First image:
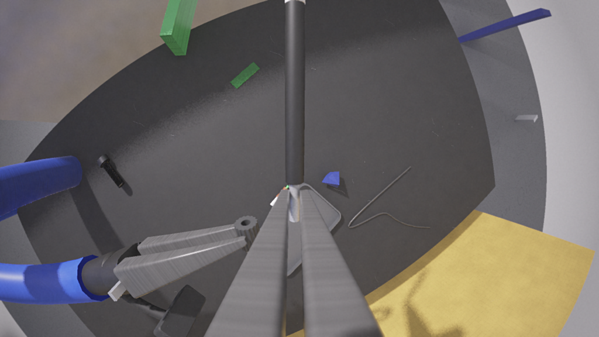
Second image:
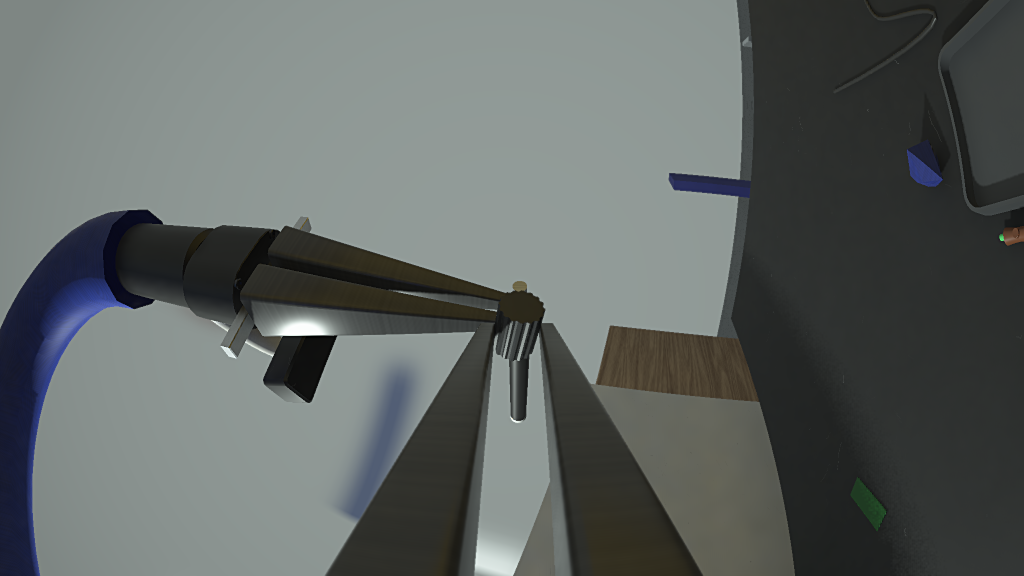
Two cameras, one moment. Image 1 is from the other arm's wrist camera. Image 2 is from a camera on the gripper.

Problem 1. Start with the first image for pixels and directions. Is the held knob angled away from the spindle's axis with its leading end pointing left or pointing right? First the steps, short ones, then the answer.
Leading end at (245, 222)
10 mm back along its center line: (249, 235)
If it were straight, that would be at (247, 236)
The difference has a component of 2.0 px right
At about 1.58 px/mm, that's 2.0 / 1.58 = 1.3 mm
Its back end leans asin(1.3 / 10) = 7° that way, so its leading end points left
Final answer: Left

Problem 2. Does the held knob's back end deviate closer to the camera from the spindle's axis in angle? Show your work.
Leading end at (245, 222)
10 mm back along its center line: (249, 235)
If it were straight, that would be at (247, 236)
The difference has a component of 1.2 px farther from the camera
At about 0.85 px/mm, that's 1.2 / 0.85 = 1.4 mm
Its back end leans asin(1.4 / 10) = 8° that way, so its leading end points closer to the camera
Final answer: No

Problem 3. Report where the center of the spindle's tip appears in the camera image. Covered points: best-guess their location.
(294, 219)

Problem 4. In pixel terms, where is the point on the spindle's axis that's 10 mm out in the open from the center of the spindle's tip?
(294, 233)

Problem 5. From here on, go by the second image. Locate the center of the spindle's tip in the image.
(519, 286)

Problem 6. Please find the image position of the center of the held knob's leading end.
(512, 344)

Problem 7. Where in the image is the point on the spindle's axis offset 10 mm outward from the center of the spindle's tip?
(519, 268)

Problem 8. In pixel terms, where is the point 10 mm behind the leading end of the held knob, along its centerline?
(517, 324)

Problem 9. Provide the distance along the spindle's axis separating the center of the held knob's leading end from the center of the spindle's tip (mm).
2.5

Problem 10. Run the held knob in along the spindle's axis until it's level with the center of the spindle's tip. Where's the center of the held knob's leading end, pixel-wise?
(512, 348)

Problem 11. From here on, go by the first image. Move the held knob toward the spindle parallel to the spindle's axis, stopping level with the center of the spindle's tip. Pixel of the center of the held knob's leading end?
(245, 219)

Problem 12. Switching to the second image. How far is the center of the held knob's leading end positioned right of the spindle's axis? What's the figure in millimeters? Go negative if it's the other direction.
-2.6

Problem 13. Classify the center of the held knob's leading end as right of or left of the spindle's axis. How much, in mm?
2.6 mm left
